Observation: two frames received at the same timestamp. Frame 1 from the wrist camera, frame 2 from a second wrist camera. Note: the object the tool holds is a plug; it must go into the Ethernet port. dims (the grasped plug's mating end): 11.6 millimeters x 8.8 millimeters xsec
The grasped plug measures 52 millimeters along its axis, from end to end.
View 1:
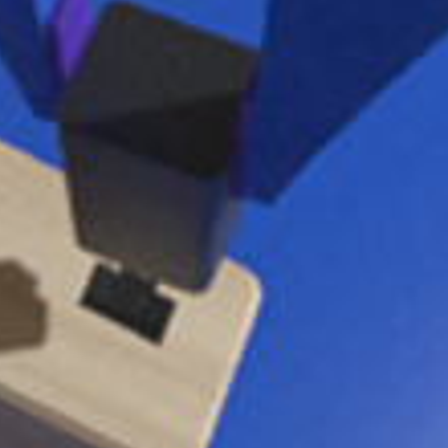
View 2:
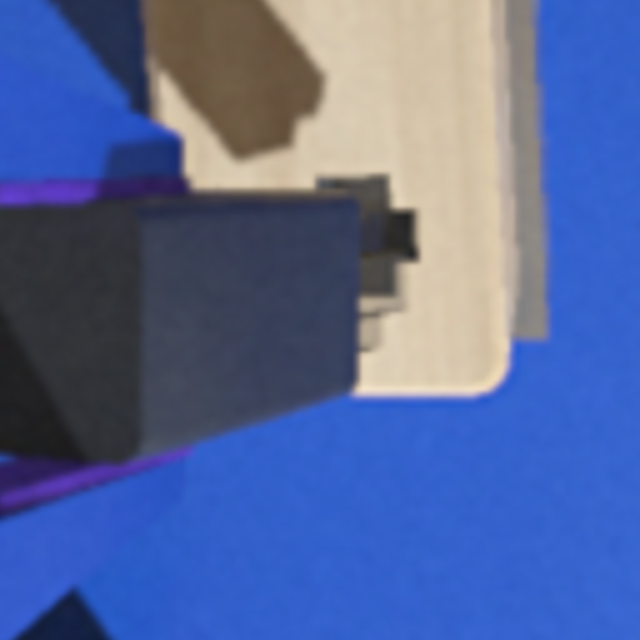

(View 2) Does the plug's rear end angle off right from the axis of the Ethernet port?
No

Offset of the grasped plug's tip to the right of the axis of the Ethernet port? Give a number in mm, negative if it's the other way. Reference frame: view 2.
+0.6

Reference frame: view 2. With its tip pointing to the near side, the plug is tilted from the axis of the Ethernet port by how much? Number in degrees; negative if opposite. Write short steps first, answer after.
Tip at (346,278)
50 mm back along its center line: (62,326)
If it were straight, that would be at (241,548)
The difference has a component of 113.9 px to the near side
At about 14.21 px/mm, that's 113.9 / 14.21 = 8.0 mm
Its rear end leans asin(8.0 / 50) = 9° that way, so its tip points to the far side
So: -9

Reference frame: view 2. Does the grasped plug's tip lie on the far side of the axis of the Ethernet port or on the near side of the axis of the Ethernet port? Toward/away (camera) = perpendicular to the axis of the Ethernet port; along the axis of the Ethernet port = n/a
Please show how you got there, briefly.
View 2: tip at (346,278), Ethernet port at (356,236)
View 1: tip at (161,257), Ethernet port at (128,303)
Let g be the gap along the axis, d the offset away from view 2's camera, and s the offset to the right in view 2
s ≈ 0.6 mm
In view 2 it looks 3.7 mm out along the axis: 0.34 g + 0.94 d = 3.7
In view 1 it looks 6.8 mm out along the axis: 0.46 g - 0.1 d + 0.88 s = 6.8
Solving: g = 13.4 mm, d = -0.9 mm
So: Near side
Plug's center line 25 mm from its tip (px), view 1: (161,189)
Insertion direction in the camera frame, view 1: [-0.34, 0.44, 0.83]
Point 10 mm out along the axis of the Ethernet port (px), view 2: (342,272)
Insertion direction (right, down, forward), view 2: [0.23, -0.27, 0.93]
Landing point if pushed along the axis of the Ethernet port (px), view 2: (365,230)
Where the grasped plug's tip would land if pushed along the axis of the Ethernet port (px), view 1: (126,295)

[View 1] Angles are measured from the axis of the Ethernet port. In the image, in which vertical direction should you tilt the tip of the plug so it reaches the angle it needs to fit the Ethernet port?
Down
